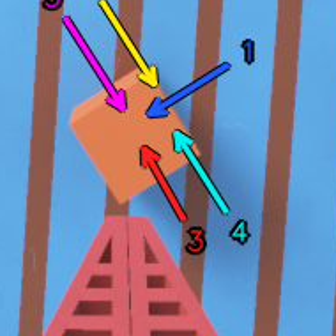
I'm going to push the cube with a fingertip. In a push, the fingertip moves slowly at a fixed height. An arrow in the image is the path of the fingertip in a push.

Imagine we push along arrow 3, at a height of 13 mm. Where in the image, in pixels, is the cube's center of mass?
[133, 130]

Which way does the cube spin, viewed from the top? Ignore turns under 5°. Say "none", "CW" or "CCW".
none
